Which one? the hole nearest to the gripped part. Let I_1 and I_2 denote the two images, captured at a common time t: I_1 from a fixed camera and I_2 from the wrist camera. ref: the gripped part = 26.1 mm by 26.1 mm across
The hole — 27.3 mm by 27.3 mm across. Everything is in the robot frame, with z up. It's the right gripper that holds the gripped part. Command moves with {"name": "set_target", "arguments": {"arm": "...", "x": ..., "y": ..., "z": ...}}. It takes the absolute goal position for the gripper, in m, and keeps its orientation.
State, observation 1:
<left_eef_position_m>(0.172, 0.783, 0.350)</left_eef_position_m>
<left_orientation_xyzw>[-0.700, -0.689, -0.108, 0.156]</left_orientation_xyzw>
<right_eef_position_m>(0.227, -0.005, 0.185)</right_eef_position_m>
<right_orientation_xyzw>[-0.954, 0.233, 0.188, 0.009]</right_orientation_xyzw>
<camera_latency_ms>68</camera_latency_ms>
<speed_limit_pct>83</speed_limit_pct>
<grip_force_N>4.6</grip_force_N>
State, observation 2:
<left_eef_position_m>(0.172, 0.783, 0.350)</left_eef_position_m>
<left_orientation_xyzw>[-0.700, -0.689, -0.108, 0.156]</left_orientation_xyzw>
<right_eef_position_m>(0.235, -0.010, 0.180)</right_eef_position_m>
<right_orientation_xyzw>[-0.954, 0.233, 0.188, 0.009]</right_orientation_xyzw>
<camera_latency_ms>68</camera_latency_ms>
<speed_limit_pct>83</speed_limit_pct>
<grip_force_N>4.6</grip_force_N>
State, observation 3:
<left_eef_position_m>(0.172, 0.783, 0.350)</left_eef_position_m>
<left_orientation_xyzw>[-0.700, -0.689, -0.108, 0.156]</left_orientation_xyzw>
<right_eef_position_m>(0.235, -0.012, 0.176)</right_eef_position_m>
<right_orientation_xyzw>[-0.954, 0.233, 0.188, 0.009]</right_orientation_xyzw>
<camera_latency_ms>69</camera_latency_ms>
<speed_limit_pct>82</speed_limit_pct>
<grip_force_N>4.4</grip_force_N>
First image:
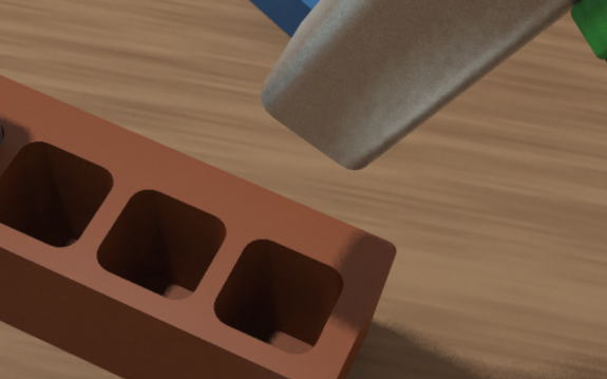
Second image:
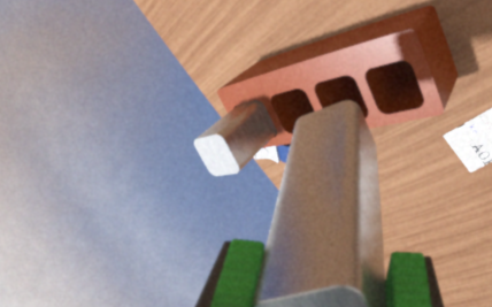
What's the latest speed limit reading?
82%
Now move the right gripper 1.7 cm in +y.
{"name": "set_target", "arguments": {"arm": "right", "x": 0.235, "y": 0.005, "z": 0.176}}
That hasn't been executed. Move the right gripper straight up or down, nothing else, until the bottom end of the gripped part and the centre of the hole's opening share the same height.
{"name": "set_target", "arguments": {"arm": "right", "x": 0.235, "y": -0.012, "z": 0.109}}
